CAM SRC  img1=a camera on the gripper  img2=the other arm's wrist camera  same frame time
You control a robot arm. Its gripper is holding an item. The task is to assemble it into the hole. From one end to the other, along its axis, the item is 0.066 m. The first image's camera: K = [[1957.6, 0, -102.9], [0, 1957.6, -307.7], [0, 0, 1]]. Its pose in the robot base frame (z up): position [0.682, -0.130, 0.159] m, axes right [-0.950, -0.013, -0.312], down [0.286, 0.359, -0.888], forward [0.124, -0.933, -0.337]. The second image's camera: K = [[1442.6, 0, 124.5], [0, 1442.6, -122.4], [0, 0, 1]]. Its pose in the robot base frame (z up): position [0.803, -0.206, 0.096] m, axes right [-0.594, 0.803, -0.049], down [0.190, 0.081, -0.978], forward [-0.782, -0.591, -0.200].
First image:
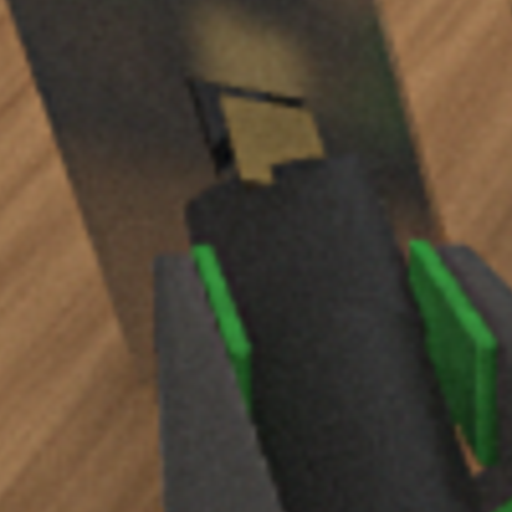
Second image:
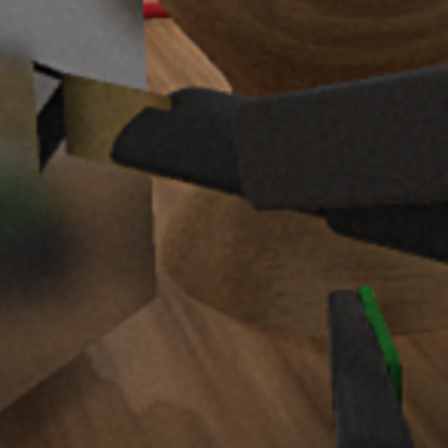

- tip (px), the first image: [257, 123]
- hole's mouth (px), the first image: [237, 119]
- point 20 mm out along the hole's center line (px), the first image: [268, 237]
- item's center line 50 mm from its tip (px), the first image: [357, 481]
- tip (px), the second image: [78, 105]
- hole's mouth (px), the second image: [58, 107]
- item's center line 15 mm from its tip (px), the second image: [189, 131]
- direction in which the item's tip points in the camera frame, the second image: [-0.80, -0.09, 0.59]
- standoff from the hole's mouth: 1.4 mm
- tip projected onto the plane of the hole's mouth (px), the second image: [69, 103]
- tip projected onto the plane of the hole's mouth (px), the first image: [255, 116]
